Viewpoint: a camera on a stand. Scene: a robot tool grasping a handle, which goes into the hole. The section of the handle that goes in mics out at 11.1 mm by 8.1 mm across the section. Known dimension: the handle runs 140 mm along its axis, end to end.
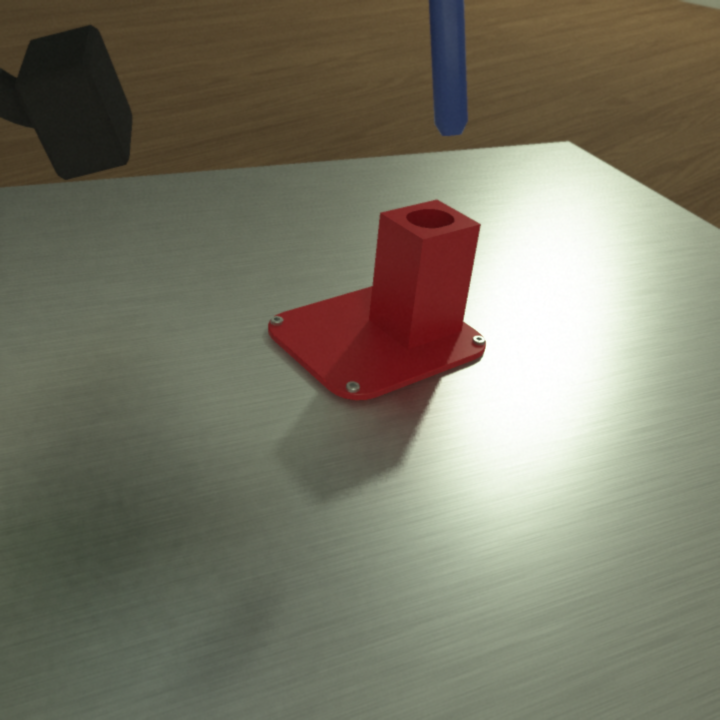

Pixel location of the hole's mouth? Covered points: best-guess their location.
(430, 218)

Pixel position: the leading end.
(451, 134)

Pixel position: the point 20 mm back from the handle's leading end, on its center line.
(449, 71)

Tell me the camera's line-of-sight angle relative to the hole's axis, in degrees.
66

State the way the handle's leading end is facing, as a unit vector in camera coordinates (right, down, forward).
[0.08, 0.93, 0.36]

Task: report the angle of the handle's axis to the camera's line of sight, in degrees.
84

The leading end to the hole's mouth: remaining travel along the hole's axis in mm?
29.1 mm

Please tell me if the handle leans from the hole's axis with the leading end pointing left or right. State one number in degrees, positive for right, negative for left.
11

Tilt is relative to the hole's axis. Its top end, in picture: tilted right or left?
left

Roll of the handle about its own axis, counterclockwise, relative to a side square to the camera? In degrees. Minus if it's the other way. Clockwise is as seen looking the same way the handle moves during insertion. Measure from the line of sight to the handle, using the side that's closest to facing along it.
17

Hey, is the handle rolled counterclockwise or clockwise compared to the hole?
clockwise

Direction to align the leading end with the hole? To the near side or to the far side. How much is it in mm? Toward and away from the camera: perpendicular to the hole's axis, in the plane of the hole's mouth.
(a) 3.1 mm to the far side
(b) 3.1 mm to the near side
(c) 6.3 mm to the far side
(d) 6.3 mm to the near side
b

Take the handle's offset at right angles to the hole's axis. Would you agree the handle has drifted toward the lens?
No

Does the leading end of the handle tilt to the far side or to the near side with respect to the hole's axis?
near side

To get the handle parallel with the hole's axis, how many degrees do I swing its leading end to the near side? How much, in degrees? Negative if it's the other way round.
-12
